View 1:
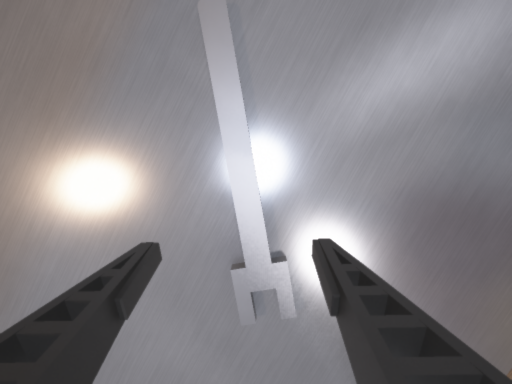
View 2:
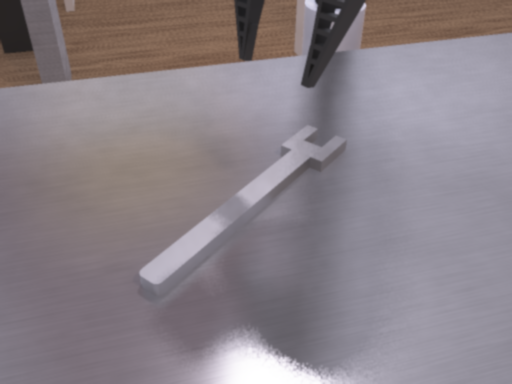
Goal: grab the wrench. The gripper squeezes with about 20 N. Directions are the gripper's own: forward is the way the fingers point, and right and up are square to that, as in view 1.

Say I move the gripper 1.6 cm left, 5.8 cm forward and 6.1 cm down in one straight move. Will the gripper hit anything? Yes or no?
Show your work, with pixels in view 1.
Path of the gripper's tip: [235, 249] to [224, 277]
Height above the table: 10.9 cm to 3.7 cm
Nothing is in the way.
Answer: No

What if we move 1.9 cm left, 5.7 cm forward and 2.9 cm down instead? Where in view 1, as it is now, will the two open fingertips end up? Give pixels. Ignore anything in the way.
[169, 238] and [260, 236]

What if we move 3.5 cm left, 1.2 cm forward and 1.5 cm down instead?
[98, 264] and [224, 261]
